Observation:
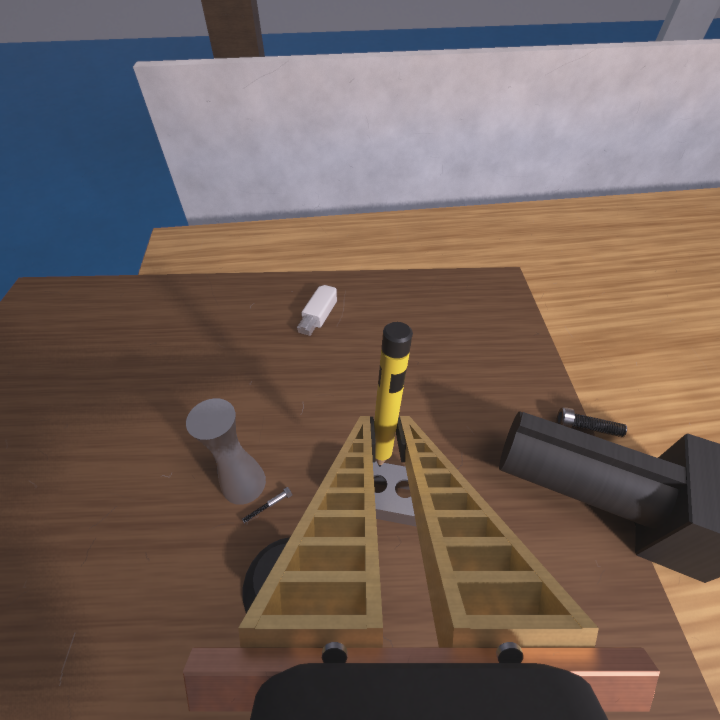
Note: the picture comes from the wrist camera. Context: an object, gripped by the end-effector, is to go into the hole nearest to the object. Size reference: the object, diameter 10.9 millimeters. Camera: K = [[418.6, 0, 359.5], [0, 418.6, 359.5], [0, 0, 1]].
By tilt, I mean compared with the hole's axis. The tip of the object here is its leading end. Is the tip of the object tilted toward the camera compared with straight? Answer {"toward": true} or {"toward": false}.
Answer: {"toward": true}
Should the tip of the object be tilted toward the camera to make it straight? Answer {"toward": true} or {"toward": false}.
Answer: {"toward": false}
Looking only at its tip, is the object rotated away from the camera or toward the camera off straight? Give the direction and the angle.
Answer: Toward the camera, 1.7°
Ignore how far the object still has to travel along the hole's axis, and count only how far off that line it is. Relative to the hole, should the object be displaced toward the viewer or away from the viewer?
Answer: Away from the viewer
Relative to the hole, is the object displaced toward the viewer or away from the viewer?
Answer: Toward the viewer
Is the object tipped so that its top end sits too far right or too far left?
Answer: right
